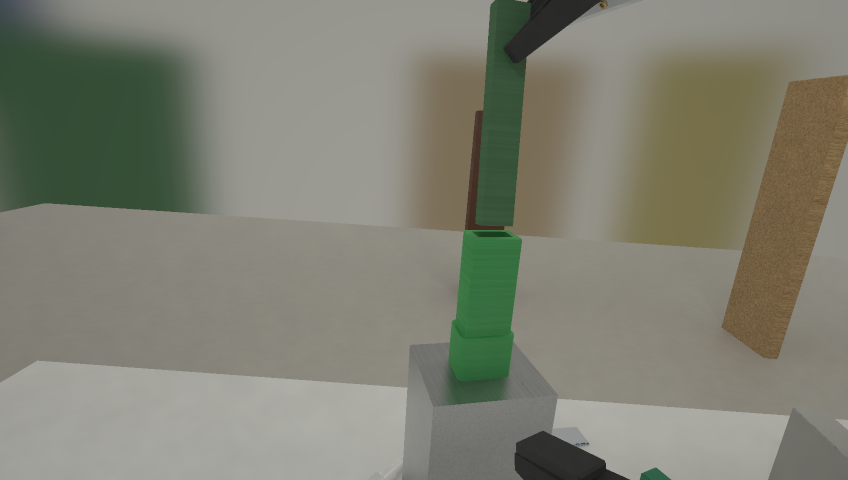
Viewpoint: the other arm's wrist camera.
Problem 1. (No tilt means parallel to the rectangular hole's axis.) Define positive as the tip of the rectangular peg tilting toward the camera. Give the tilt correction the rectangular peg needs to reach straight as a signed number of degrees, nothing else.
-8
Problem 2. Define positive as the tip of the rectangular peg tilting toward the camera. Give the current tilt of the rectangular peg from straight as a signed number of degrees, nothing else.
8
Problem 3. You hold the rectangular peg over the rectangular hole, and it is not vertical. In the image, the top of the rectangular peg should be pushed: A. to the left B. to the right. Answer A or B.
B
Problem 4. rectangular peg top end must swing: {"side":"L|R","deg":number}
{"side":"R","deg":2}
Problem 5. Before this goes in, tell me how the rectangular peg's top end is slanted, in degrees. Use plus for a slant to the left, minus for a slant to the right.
+2°
